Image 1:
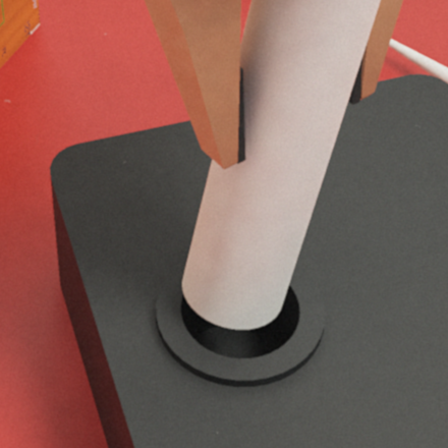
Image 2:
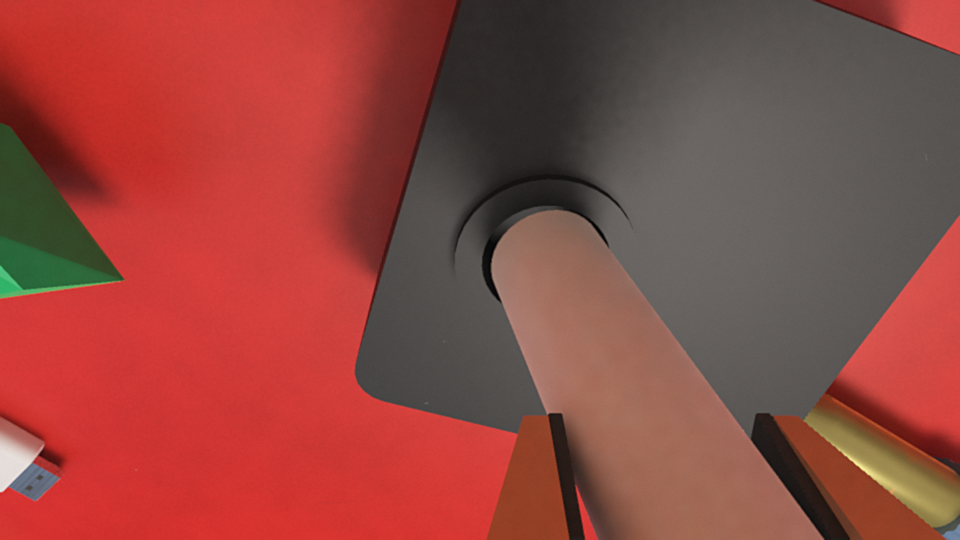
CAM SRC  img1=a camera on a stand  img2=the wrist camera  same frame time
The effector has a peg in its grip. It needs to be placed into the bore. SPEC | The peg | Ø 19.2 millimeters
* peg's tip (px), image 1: (232, 290)
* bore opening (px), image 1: (240, 308)
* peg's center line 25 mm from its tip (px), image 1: (260, 193)
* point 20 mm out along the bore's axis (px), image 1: (245, 241)
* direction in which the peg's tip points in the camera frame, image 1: [-0.14, 0.74, 0.65]
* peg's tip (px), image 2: (547, 261)
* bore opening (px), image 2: (545, 264)
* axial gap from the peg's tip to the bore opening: 3.2 mm
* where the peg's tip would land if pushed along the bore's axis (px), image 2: (545, 252)
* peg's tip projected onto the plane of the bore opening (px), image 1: (232, 301)

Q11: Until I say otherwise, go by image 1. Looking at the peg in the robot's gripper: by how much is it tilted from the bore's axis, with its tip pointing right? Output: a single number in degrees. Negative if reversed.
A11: -8

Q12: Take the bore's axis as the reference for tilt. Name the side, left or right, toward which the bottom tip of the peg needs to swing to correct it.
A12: right

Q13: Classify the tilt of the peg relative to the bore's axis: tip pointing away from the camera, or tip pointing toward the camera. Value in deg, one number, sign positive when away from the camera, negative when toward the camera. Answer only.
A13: -7

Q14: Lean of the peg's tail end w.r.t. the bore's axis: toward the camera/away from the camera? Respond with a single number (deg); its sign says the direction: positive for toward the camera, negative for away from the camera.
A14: -7

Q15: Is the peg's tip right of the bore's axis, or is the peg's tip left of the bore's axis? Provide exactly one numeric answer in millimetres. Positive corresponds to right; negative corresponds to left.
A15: -1.6

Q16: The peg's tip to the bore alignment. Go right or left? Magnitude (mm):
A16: right, 1.6 mm

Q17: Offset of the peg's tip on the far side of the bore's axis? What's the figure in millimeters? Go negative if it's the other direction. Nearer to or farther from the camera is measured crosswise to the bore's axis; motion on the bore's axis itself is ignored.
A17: 1.7
